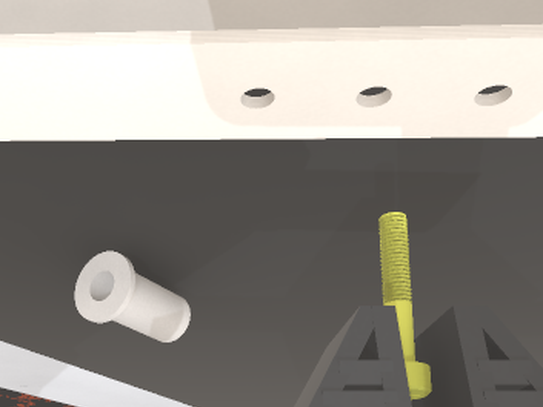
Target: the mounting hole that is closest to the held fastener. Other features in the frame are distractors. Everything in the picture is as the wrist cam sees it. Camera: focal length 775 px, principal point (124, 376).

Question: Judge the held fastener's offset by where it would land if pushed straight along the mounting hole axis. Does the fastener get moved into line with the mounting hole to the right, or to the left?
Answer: left
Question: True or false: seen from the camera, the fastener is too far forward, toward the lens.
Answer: False
